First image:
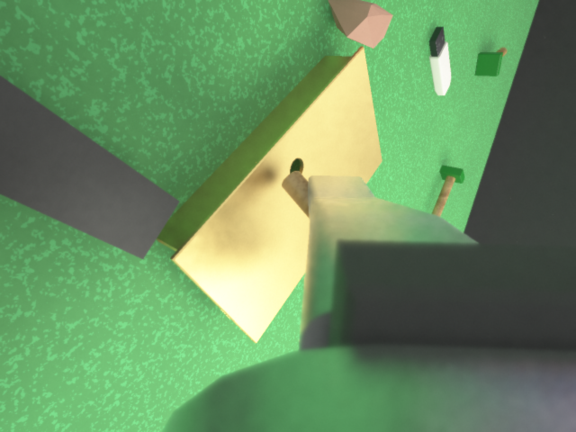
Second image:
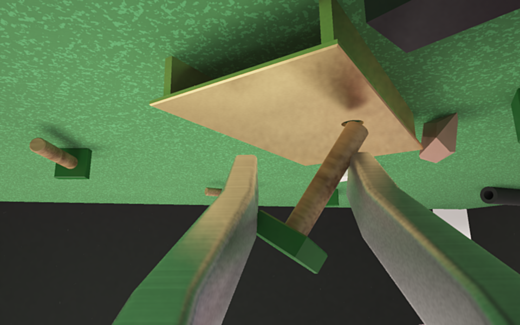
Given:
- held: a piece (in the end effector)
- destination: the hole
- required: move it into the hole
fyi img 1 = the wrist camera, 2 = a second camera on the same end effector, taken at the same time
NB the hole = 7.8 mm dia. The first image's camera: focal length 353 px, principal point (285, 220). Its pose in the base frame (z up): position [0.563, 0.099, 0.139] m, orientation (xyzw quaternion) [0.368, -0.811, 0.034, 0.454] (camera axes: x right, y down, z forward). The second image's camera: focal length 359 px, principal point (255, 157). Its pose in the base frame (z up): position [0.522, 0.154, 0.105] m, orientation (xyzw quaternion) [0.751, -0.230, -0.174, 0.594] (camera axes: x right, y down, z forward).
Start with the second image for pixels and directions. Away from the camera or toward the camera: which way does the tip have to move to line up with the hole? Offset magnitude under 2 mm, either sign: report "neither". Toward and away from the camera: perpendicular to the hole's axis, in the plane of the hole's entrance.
Away
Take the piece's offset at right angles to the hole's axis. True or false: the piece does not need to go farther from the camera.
False
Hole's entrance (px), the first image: (296, 168)
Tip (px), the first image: (289, 178)
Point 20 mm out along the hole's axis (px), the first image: (346, 181)
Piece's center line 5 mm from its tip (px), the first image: (299, 189)
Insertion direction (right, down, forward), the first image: [-0.76, -0.28, 0.58]
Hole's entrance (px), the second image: (352, 123)
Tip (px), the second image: (358, 127)
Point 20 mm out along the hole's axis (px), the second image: (357, 179)
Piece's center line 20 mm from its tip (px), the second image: (327, 178)
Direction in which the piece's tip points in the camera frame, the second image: [0.54, -0.82, 0.19]
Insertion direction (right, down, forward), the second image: [-0.01, -0.97, 0.23]
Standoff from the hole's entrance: 4.4 mm
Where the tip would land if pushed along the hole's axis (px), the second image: (357, 114)
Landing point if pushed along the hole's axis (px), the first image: (279, 175)
